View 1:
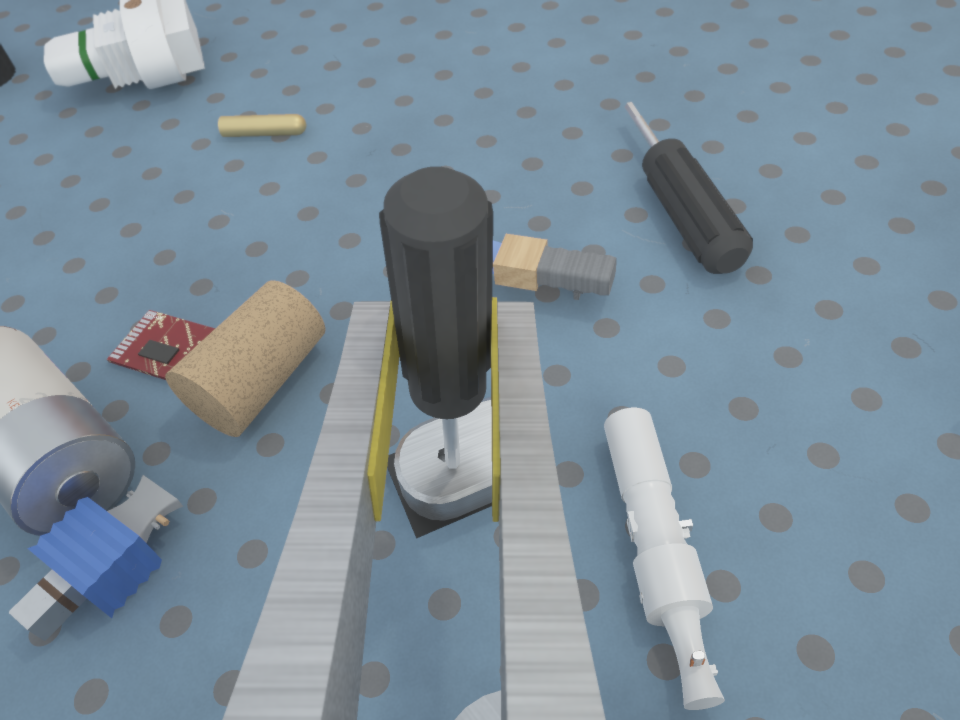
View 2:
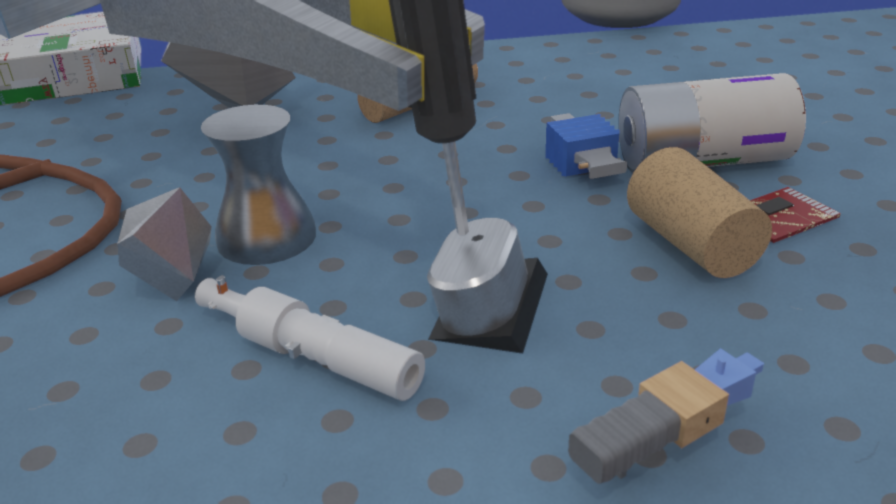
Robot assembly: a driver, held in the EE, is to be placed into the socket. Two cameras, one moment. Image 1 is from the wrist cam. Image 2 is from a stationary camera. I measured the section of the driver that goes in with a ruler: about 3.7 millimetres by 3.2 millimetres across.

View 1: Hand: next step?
Tilt the driver's rear end 8.4 degrees towards the camera, pivoting on its tip. Turn it 24.0 degrees counterclockwise, as seen from its rear end. Move the driver 1.7 mm left and 3.4 mm away from the camera. Then push it straight in.
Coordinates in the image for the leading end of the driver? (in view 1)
(452, 463)
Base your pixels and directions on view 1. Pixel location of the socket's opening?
(445, 454)
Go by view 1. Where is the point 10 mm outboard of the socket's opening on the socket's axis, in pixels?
(443, 440)
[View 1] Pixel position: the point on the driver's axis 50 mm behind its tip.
(445, 347)
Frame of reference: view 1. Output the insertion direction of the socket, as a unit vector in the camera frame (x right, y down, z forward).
[0.00, 0.45, 0.89]
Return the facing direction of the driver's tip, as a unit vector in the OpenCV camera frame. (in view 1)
[0.00, 0.58, 0.82]
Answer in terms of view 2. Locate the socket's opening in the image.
(477, 238)
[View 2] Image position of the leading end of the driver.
(463, 232)
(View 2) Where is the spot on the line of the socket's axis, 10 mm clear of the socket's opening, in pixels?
(469, 208)
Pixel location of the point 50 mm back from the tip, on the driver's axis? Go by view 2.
(438, 75)
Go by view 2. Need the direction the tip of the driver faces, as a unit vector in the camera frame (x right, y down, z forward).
[0.14, 0.82, 0.56]
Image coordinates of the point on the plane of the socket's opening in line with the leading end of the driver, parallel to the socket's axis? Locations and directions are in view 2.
(465, 240)
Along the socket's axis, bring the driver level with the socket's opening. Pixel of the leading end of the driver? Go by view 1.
(453, 466)
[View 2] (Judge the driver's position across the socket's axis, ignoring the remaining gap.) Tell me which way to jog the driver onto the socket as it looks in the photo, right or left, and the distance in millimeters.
Right, 3.7 millimeters
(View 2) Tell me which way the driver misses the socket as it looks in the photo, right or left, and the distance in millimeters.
Left, 3.7 millimeters
